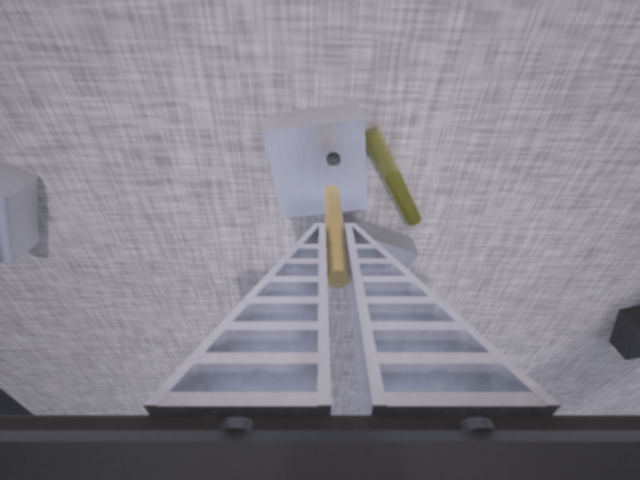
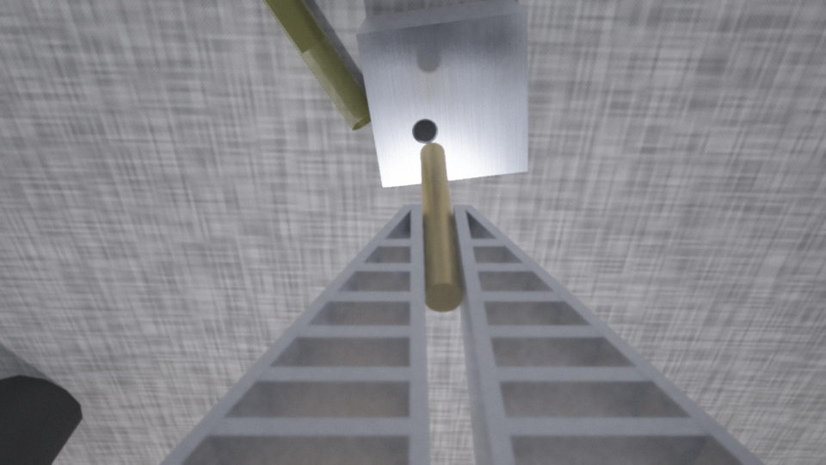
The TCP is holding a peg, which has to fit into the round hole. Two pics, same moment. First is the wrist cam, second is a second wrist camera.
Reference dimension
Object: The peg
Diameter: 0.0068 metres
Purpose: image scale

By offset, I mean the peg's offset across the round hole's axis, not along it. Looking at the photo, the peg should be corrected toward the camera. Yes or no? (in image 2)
No
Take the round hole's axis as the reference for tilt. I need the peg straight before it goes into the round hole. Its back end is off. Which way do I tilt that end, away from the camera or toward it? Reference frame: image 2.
Toward the camera.
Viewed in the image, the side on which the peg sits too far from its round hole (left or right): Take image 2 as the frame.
Right
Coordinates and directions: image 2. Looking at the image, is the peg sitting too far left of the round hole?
No
